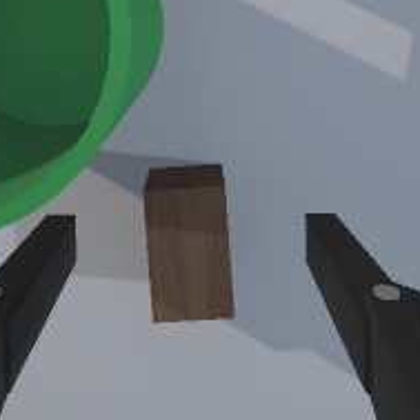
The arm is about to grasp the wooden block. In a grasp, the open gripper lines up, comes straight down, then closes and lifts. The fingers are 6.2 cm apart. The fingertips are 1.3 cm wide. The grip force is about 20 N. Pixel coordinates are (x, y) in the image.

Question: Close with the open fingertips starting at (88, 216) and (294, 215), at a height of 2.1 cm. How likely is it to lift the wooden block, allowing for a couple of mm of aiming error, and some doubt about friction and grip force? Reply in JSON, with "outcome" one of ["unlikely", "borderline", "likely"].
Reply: {"outcome": "likely"}
